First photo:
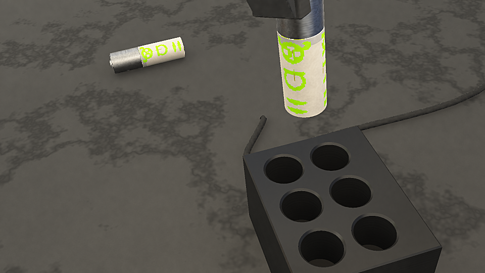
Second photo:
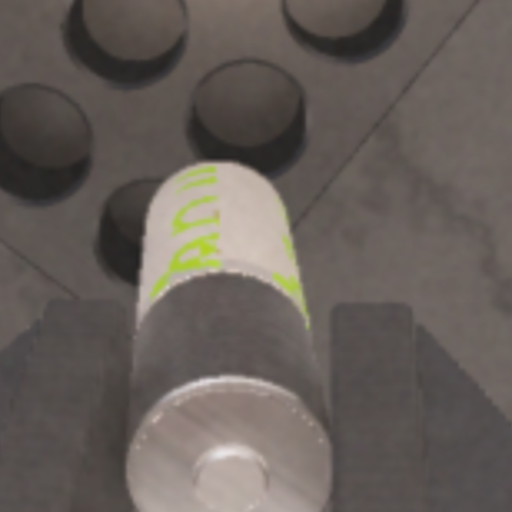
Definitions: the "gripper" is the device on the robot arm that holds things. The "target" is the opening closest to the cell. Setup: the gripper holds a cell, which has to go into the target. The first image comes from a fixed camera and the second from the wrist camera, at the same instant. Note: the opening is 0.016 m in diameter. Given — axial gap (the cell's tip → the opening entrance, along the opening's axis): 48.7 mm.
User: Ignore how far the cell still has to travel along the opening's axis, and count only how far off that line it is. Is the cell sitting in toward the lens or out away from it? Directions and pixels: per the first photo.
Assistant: out

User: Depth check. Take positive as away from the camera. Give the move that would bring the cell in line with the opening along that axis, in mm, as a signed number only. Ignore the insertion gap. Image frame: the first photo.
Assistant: -3.6

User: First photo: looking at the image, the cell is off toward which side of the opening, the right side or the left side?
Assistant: the right side

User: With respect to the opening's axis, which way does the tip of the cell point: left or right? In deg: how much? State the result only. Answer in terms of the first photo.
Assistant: Right, 3 degrees

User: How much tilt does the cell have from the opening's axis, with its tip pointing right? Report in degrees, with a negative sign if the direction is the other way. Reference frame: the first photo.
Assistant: 3

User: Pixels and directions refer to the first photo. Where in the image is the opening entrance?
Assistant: (301, 204)

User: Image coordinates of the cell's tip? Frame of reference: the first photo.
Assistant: (305, 104)

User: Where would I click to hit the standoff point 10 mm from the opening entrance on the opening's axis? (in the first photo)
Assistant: (301, 188)

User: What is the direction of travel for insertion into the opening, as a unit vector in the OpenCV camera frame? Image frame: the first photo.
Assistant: [0.08, 0.73, 0.68]

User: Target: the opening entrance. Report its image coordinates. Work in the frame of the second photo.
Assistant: (248, 122)

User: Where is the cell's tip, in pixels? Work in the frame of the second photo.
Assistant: (217, 228)

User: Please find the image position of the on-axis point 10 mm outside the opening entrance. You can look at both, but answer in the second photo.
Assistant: (249, 138)

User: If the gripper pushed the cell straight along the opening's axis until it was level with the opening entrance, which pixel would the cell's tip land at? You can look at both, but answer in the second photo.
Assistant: (220, 126)

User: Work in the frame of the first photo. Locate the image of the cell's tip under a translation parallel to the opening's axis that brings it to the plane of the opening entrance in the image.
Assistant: (305, 197)
